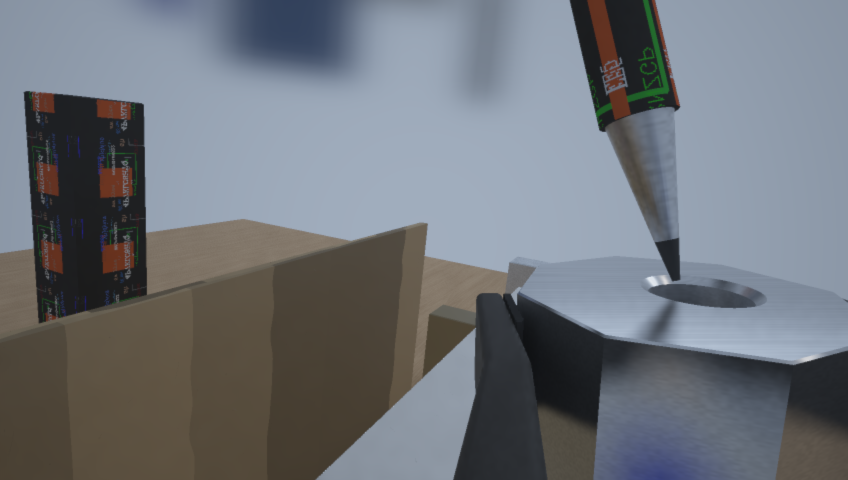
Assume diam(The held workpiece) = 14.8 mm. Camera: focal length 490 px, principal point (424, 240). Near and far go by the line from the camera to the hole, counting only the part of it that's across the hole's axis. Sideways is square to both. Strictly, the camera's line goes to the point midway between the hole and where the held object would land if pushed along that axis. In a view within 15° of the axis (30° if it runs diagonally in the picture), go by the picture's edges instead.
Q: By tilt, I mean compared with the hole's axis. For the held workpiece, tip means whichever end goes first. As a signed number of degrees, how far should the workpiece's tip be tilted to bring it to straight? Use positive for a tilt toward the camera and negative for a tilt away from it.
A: -6.4°

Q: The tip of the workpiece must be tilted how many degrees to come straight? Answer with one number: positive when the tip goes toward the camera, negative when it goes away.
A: -6.4°

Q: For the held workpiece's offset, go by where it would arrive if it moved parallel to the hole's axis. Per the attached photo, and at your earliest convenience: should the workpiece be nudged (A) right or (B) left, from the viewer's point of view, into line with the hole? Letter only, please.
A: A

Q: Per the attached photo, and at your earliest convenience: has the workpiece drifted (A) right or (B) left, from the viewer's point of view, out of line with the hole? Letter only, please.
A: B

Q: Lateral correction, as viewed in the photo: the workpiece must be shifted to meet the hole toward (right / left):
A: Right

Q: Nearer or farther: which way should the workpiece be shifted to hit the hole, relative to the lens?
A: Farther

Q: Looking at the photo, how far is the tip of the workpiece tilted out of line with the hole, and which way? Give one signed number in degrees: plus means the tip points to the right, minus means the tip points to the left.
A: 17.2°

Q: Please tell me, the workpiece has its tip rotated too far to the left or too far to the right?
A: Too far to the right.
